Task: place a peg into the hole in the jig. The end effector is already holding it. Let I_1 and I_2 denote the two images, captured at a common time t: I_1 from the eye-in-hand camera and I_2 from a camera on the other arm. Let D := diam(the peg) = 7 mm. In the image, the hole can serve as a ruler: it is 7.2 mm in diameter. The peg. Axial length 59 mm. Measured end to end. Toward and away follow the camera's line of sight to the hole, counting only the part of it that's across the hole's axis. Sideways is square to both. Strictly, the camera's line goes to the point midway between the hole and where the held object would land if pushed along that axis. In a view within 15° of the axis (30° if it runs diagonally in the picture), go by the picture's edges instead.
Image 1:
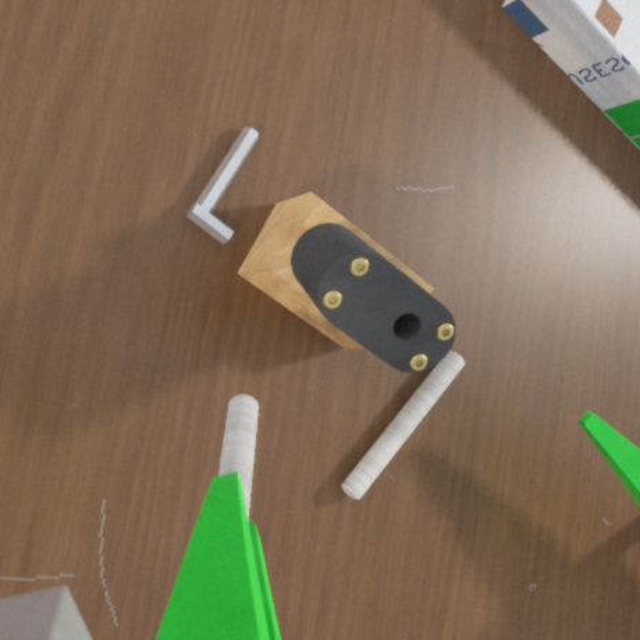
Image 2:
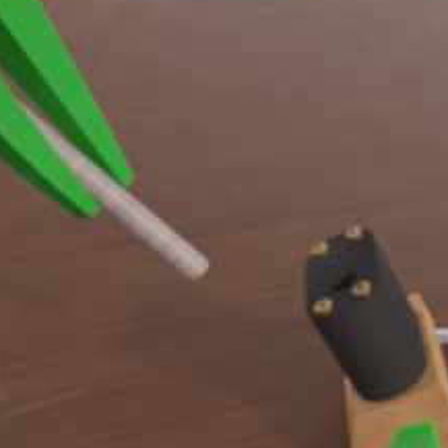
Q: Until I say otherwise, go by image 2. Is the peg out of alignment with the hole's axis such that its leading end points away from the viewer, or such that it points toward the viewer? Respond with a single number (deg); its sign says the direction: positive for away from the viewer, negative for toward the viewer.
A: -9
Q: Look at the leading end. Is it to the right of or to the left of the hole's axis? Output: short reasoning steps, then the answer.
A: Leading end at (201, 272), hole at (343, 281)
Gap along the axis ≈ 7.6 mm
Pushed straight in, it lands at (216, 294)
Its miss has a component of 113.1 px to the left
Scale that way ≈ 3.99 px/mm
Offset = 113.1 / 3.99 = 28.3 mm
Answer: Left
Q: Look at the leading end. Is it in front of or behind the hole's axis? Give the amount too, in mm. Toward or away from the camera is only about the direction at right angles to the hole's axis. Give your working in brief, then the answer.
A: Image 2: leading end at (201, 272), hole at (343, 281)
Image 1: leading end at (243, 404), hole at (407, 326)
Let g be the gap along the axis, d the offset away from image 2's camera, and s the offset to the right in image 2
s ≈ -28.4 mm
In image 2 it looks 20.9 mm out along the axis: 0.89 g + 0.45 d + 0.03 s = 20.9
In image 1 it looks -12.6 mm out along the axis: 0.53 g - 0.78 d - 0.33 s = -12.6
Solving: g = 7.6 mm, d = 33.3 mm
Answer: 33.3 mm behind
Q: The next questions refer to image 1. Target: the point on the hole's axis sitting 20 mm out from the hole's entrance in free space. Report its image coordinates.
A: (442, 361)
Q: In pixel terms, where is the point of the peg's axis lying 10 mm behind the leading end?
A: (240, 434)
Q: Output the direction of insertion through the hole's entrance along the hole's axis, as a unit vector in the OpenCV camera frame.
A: [-0.16, -0.36, 0.92]
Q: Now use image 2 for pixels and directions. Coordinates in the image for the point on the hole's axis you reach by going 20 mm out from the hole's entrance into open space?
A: (303, 214)
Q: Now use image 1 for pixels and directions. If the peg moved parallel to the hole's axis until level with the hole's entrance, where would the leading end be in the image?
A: (238, 389)
